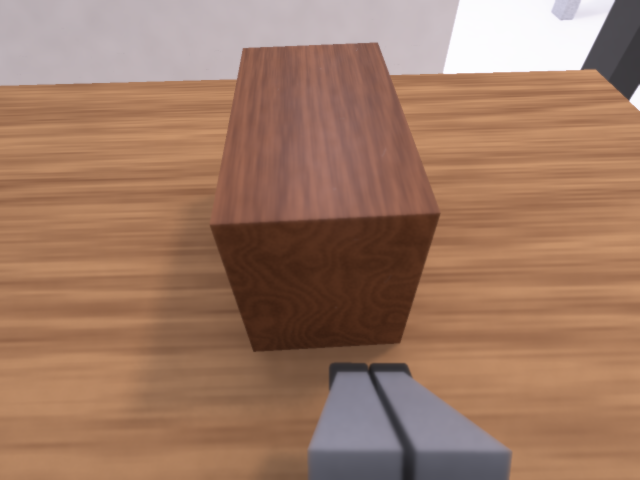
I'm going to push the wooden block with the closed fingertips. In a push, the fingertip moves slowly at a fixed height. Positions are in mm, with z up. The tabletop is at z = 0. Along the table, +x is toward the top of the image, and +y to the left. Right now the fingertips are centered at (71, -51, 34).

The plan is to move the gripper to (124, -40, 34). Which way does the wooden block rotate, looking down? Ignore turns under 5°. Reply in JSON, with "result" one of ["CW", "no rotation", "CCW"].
{"result": "no rotation"}

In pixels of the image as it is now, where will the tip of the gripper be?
(322, 225)
